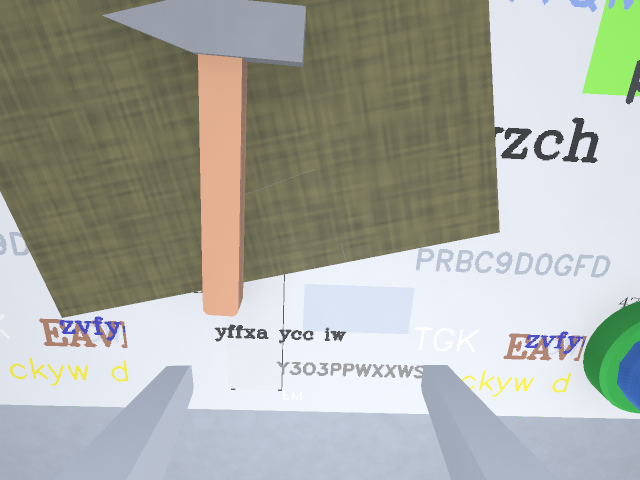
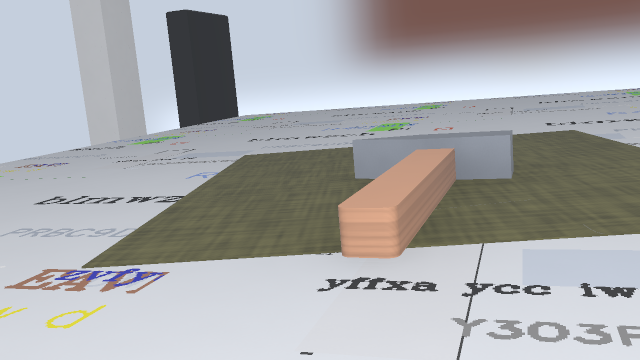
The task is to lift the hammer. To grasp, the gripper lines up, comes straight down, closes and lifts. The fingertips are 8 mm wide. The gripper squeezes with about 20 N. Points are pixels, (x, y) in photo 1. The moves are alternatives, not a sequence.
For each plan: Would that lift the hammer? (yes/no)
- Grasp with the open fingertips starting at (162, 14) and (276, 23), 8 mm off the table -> no
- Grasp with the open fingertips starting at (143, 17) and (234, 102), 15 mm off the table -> no
